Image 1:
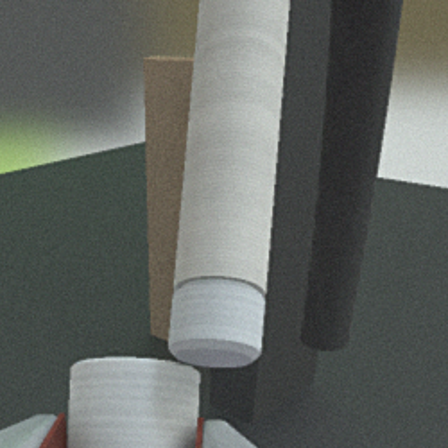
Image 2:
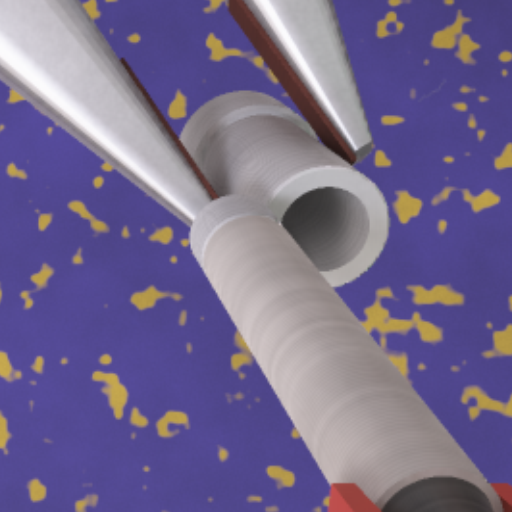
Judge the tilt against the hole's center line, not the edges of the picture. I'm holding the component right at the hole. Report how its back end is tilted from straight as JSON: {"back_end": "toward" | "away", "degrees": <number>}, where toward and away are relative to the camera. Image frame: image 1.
{"back_end": "away", "degrees": 2}
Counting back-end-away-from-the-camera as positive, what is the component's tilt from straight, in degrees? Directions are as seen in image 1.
2 degrees
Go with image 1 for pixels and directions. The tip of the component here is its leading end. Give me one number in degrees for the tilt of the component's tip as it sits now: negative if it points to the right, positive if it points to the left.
+3°
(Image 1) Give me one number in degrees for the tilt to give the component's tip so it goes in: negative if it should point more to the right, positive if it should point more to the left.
-3°
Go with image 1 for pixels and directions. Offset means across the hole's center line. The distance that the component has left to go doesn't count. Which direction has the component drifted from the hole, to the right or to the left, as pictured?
It has drifted to the right.
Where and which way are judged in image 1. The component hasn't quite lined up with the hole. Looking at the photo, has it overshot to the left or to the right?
It has overshot to the right.
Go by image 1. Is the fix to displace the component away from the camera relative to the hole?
Yes
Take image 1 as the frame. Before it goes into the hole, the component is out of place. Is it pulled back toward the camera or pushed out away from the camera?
Pulled back
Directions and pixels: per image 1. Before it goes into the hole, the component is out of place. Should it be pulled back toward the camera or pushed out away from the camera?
Pushed out
